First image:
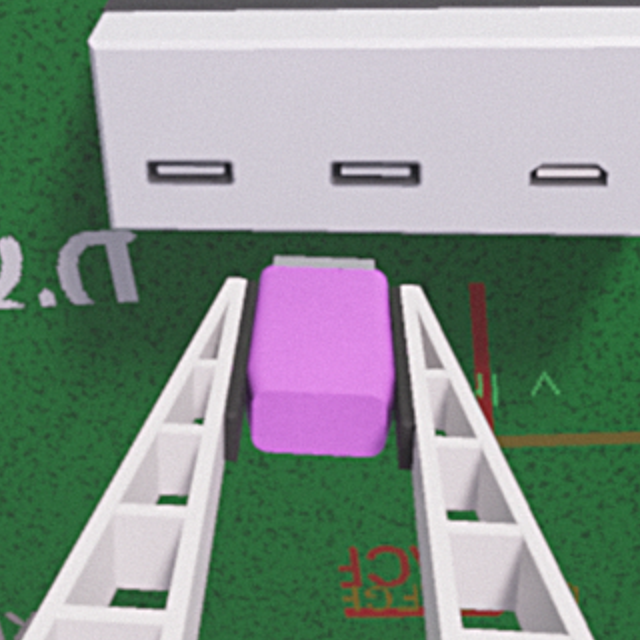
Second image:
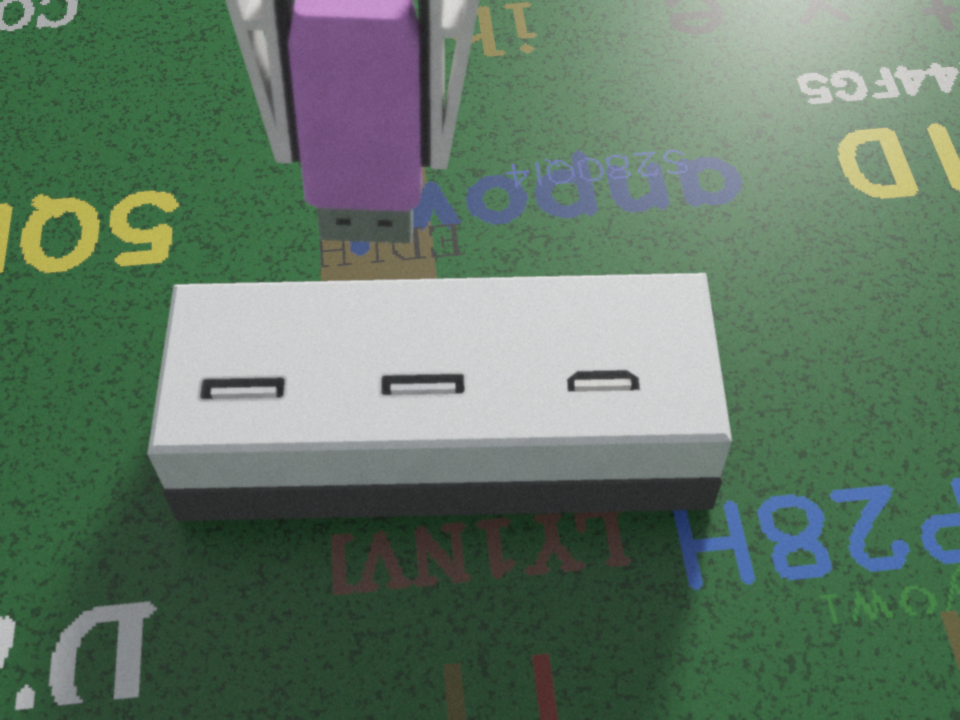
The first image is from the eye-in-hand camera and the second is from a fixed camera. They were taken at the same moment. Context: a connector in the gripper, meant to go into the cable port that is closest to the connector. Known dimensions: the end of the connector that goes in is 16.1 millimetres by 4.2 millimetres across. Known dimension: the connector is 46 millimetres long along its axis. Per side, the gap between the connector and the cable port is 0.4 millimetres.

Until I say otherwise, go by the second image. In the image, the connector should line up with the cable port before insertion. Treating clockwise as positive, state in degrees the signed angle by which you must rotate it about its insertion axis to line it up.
-2.7°

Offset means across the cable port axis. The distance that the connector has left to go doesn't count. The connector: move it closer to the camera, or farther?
Closer

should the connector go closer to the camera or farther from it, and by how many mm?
closer to the camera, 5.8 mm

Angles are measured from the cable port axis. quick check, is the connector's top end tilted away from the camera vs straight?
yes

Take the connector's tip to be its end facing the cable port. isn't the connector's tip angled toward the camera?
yes

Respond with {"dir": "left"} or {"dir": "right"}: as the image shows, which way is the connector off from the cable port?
{"dir": "left"}

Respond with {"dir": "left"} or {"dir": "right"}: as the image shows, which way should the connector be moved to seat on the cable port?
{"dir": "right"}

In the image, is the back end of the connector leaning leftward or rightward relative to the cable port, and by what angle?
Rightward, 3.4°

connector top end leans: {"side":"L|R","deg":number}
{"side":"R","deg":3.4}
